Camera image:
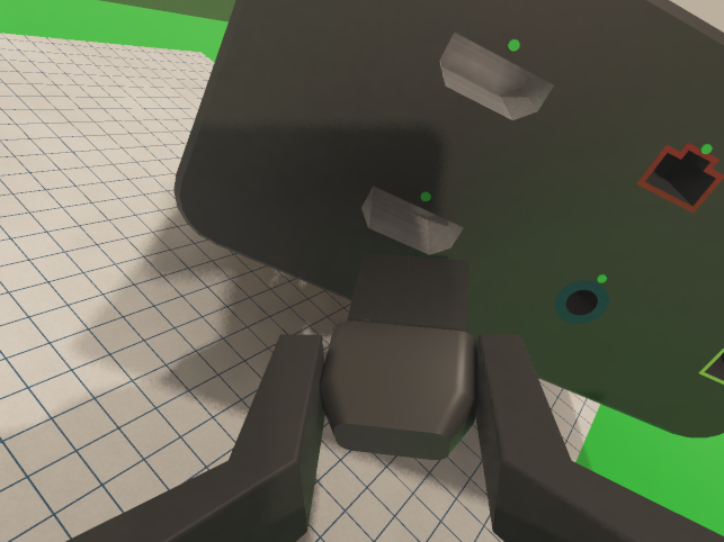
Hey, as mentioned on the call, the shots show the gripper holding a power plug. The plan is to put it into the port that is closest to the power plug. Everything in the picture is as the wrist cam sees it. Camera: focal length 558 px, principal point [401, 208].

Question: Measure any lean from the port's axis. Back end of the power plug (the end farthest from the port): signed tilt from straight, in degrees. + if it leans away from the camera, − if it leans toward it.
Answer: 14.2°

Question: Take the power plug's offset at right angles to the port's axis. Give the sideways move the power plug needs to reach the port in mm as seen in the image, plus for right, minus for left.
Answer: -1.4 mm

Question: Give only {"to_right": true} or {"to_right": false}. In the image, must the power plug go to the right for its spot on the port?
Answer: {"to_right": false}

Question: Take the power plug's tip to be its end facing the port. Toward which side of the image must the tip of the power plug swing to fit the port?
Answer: Left

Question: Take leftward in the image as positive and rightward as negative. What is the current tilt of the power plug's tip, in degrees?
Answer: -6.0°

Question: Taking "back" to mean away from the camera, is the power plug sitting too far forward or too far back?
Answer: too far back

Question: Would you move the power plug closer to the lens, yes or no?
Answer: Yes

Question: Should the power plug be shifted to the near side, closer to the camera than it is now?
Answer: Yes

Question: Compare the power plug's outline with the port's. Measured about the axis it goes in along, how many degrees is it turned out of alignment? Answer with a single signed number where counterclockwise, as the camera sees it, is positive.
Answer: +26.4 degrees

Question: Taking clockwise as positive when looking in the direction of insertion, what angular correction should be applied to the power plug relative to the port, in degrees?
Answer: 26.4°

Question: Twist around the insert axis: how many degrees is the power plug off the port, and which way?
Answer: 26.4°, counterclockwise
